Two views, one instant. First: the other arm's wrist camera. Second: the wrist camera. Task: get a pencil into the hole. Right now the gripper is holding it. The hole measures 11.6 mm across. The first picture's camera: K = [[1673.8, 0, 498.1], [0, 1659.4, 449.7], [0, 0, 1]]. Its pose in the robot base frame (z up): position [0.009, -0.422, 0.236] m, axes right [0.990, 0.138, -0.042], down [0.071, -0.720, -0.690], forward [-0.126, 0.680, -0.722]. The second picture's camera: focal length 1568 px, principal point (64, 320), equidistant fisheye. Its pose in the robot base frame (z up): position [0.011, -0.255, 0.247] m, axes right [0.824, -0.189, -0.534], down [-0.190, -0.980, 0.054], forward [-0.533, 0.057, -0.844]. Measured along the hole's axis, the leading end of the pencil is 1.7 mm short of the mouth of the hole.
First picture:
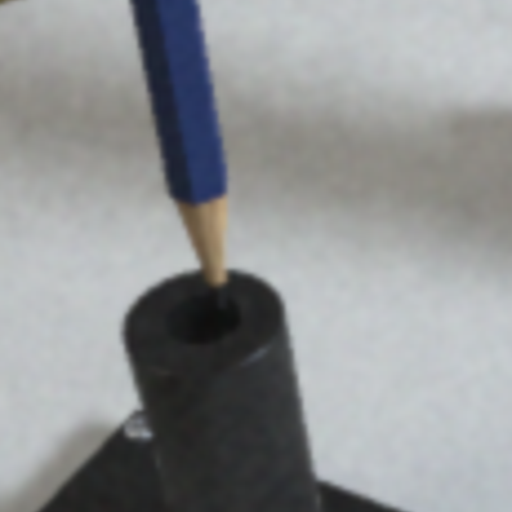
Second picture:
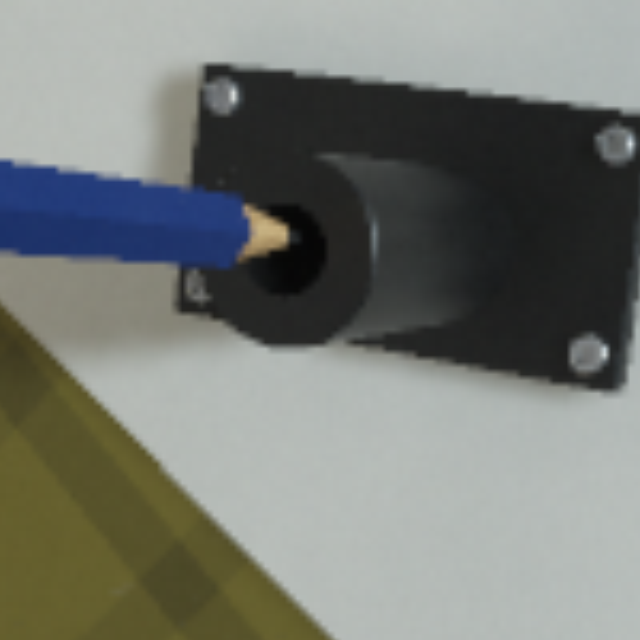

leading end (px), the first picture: (220, 308)
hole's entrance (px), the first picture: (203, 319)
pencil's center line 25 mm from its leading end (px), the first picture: (195, 170)
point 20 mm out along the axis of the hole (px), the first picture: (179, 215)
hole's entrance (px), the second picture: (283, 249)
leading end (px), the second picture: (297, 238)
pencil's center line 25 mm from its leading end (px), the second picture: (203, 227)
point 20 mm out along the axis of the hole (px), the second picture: (211, 252)
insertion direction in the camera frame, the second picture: [0.53, -0.05, 0.84]
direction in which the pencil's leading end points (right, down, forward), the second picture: [0.54, 0.00, 0.84]
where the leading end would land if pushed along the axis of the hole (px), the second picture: (302, 238)
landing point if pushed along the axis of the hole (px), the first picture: (222, 316)

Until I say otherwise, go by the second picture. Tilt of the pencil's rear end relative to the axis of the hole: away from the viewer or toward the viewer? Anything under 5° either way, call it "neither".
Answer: neither

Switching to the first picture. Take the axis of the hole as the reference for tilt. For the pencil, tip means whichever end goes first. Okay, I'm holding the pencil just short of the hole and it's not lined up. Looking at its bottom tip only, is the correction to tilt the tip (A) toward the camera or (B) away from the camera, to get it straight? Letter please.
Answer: B
